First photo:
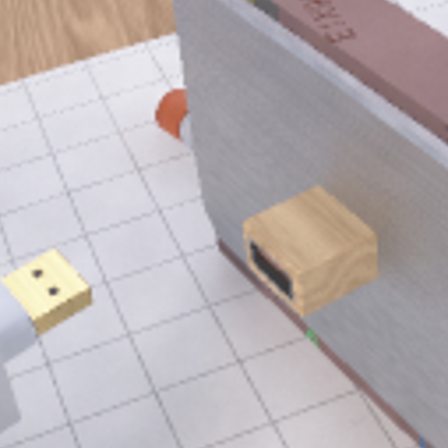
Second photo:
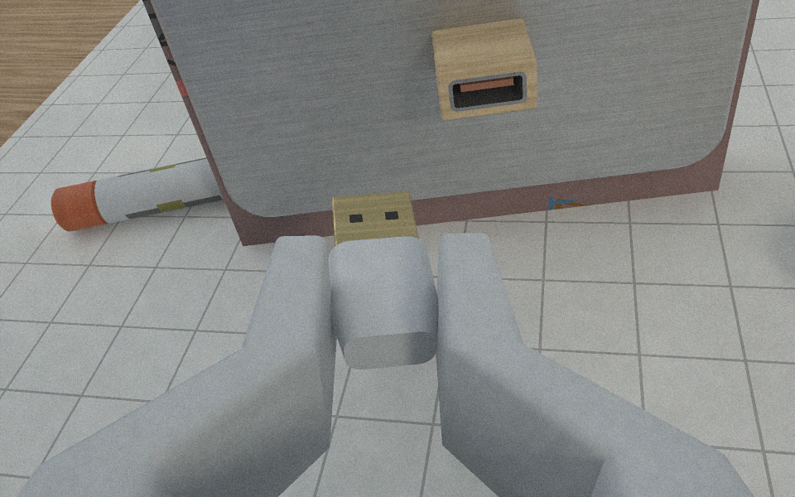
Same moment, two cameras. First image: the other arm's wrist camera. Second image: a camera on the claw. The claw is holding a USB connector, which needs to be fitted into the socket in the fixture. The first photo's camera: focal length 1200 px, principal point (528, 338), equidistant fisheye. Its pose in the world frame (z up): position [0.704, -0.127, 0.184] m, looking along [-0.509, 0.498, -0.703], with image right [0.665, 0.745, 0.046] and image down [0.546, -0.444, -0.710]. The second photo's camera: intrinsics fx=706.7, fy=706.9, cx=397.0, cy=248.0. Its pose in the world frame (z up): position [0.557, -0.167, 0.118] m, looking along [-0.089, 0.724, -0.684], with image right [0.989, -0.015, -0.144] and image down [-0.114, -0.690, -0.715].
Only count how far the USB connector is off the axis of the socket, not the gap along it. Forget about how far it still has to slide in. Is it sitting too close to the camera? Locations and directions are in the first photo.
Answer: No

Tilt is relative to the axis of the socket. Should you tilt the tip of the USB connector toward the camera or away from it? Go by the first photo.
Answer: toward

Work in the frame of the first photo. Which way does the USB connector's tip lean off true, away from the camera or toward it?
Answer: Away

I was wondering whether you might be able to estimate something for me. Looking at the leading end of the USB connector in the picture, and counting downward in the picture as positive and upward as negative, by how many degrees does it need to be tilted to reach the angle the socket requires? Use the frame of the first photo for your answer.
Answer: +4°

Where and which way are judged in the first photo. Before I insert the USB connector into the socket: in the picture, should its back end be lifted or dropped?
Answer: Lifted

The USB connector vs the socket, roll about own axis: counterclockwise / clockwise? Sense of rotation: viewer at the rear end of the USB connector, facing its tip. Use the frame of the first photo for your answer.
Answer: Clockwise
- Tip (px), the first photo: (74, 275)
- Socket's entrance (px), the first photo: (271, 269)
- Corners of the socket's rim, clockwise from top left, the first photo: (250, 239), (289, 277), (292, 300), (253, 262)
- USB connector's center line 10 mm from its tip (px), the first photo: (26, 303)
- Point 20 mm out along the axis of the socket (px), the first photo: (170, 321)
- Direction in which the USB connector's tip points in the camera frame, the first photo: [0.68, -0.50, 0.54]
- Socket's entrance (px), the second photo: (487, 91)
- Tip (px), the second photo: (371, 204)
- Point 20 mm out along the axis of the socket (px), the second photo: (501, 157)
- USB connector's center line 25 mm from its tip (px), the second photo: (387, 326)
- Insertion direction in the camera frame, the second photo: [-0.01, -0.69, 0.72]
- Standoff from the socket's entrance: 28.1 mm
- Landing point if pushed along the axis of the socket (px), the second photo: (373, 106)
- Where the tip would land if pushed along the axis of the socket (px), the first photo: (209, 208)

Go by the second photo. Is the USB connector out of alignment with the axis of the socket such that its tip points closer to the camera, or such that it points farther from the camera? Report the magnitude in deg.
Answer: 0°
